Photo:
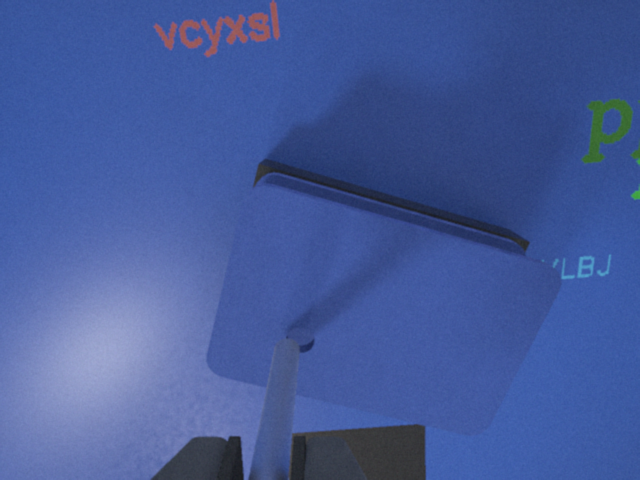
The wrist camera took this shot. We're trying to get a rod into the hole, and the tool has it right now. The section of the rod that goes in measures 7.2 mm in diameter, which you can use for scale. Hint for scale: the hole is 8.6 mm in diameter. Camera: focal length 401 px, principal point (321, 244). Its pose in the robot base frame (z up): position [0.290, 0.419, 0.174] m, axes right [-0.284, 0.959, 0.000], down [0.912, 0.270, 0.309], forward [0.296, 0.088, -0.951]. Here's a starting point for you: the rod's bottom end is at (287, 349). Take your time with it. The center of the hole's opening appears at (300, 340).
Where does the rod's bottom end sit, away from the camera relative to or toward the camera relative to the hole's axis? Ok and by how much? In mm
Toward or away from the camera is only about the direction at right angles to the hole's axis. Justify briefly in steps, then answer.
Leading end at (287, 349), hole at (300, 340)
Gap along the axis ≈ 4.2 mm
Pushed straight in, it lands at (288, 341)
Its miss has a component of 2.3 px away from the camera
Scale that way ≈ 2.97 px/mm
Offset = 2.3 / 2.97 = 0.8 mm
Answer: away, 0.8 mm
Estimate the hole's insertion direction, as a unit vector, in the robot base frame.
[0.00, 0.00, -1.00]
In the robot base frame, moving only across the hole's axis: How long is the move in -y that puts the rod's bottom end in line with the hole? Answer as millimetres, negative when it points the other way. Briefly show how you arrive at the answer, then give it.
Move right ≈ 3.5 mm, along [-0.16, 0.99, 0.00]
Move away from the camera ≈ -0.8 mm, along [0.99, 0.16, 0.00]
y: 3.5 × 0.99 + -0.8 × 0.16 = 3.3 mm
Answer: -3.3
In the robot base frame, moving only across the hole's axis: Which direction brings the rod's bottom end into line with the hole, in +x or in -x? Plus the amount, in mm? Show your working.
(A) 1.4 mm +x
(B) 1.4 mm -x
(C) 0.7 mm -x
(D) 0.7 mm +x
Move right ≈ 3.5 mm, along [-0.16, 0.99, 0.00]
Move away from the camera ≈ -0.8 mm, along [0.99, 0.16, 0.00]
x: 3.5 × -0.16 + -0.8 × 0.99 = -1.4 mm
Answer: B
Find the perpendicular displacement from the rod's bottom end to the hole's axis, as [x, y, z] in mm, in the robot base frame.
[-1.3, 3.3, 0.0]
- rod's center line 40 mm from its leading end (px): (270, 466)
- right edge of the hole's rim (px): (314, 342)
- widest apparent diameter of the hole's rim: 29 px
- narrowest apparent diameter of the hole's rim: 25 px
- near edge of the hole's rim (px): (301, 327)
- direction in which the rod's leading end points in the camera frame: [0.00, -0.31, 0.95]
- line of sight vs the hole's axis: 32°
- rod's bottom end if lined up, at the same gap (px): (299, 348)
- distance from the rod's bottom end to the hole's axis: 3.6 mm
